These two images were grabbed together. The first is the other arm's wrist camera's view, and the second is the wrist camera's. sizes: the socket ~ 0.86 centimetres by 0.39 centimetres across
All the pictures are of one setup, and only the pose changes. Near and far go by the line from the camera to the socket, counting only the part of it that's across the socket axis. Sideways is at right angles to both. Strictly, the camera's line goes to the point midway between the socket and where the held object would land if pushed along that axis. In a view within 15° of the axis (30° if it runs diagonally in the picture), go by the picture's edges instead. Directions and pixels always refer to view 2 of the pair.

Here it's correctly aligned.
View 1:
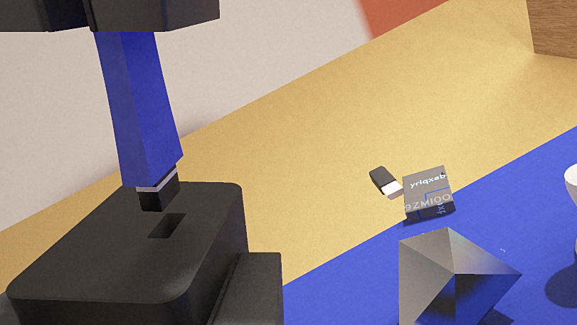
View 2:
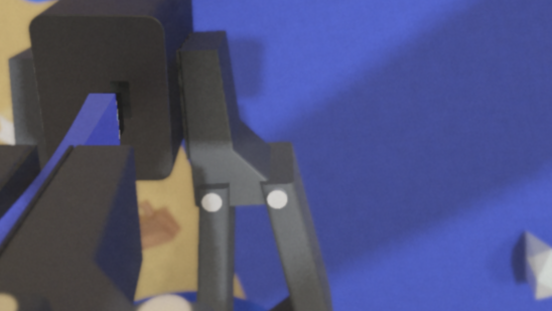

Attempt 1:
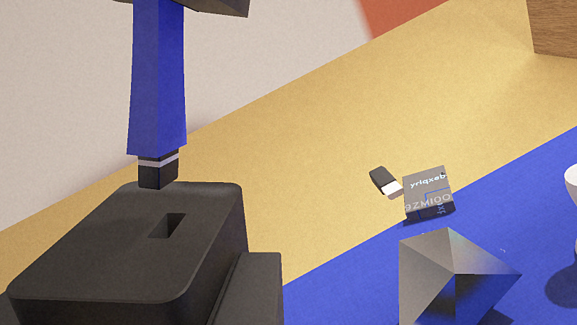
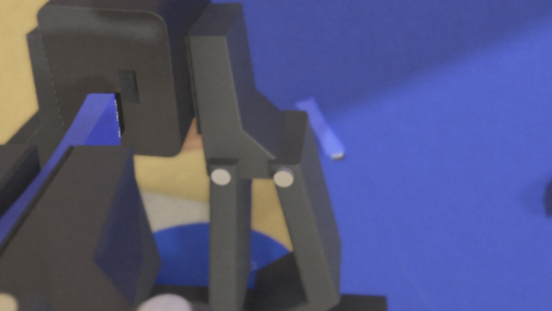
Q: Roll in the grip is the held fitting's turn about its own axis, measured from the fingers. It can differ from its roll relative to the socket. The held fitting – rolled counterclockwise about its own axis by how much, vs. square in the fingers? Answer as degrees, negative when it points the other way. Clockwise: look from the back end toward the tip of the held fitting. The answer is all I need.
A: 2

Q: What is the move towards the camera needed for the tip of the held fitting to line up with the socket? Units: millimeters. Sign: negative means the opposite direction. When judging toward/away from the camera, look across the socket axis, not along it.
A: -0.1

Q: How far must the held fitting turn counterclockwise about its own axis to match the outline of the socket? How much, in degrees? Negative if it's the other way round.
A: -2

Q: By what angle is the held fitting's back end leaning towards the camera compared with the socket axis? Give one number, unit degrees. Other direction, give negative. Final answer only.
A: 13

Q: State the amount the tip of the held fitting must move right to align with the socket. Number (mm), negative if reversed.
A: 0.0

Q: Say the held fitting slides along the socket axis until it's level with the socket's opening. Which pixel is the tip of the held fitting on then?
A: [129, 86]

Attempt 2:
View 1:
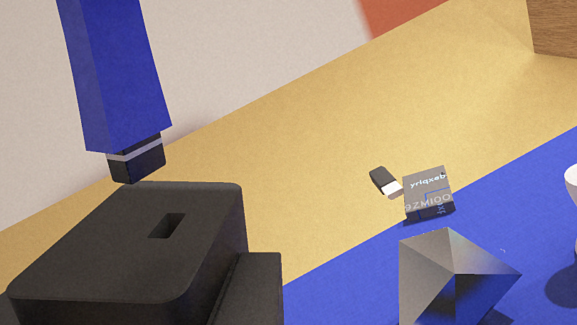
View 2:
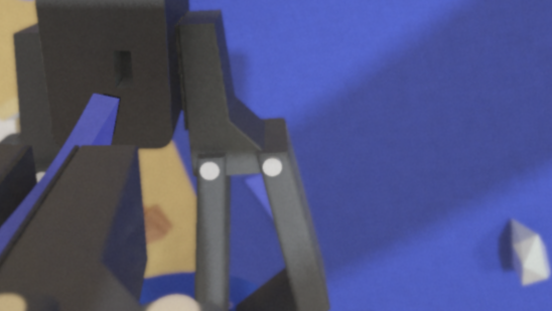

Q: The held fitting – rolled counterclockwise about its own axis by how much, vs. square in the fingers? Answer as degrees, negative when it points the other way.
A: -14

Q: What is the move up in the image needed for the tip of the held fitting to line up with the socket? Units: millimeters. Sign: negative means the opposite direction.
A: 4.4

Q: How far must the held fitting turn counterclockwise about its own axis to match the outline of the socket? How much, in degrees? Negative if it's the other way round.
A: 14

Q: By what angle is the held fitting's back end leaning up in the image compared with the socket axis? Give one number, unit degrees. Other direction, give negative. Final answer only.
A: 0

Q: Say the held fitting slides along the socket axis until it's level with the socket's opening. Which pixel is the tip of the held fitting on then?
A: [124, 88]

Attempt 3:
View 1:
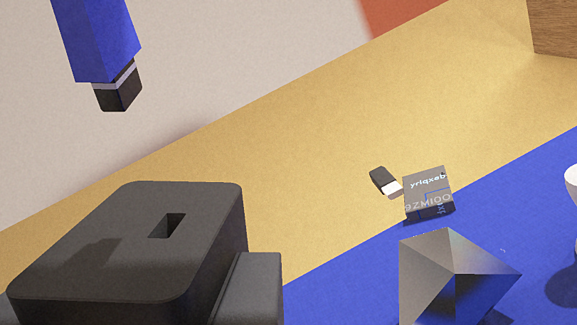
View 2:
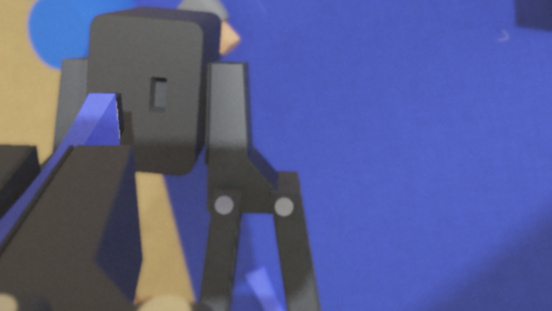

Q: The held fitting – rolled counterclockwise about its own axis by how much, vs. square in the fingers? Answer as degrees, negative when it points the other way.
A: 0

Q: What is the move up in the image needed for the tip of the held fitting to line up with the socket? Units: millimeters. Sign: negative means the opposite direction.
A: -1.5

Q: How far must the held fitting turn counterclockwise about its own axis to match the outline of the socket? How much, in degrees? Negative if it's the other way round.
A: -4

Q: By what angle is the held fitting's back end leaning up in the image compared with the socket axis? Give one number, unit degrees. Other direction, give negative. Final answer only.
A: -13

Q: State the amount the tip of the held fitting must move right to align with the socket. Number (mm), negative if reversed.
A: 3.3

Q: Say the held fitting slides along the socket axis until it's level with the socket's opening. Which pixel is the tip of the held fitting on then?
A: [143, 89]

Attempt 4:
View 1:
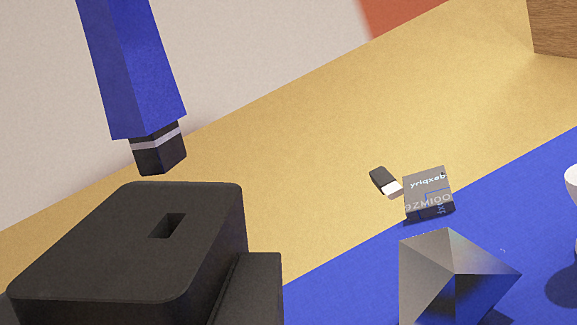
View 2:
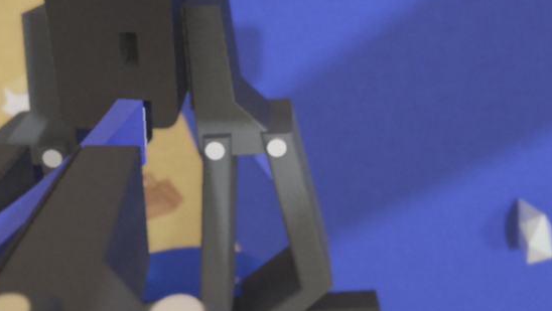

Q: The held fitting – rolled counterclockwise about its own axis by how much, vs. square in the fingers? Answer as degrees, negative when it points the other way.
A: 0

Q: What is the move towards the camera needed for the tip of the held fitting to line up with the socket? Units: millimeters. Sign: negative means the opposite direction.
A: 4.1

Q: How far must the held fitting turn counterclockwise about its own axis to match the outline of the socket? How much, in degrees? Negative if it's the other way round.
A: 0

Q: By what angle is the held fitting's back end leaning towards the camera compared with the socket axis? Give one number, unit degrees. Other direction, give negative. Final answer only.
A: 0

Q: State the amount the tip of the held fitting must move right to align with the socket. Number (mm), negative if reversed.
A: -9.5

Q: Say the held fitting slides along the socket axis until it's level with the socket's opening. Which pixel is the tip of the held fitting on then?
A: [159, 85]

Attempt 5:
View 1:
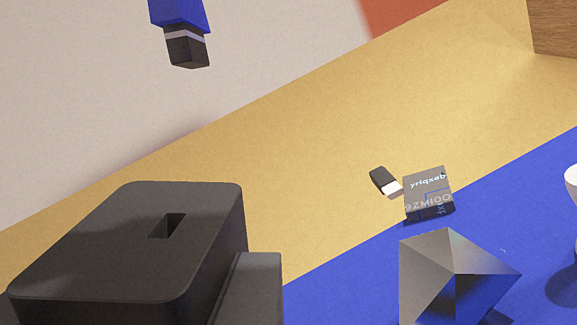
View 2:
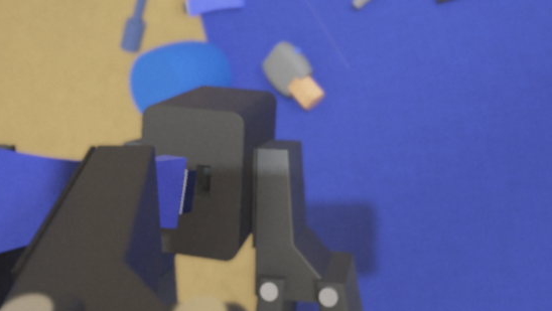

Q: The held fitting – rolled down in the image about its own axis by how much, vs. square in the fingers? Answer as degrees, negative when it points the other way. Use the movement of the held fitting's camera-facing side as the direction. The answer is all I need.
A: 7

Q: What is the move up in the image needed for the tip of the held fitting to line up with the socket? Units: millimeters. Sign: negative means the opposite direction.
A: -7.0

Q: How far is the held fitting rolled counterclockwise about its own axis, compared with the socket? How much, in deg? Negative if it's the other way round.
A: 1

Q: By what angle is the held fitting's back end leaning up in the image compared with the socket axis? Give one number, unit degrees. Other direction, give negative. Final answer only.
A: 16

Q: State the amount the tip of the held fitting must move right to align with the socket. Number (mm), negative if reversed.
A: -6.5

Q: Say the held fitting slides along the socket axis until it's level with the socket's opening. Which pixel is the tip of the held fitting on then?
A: [228, 155]
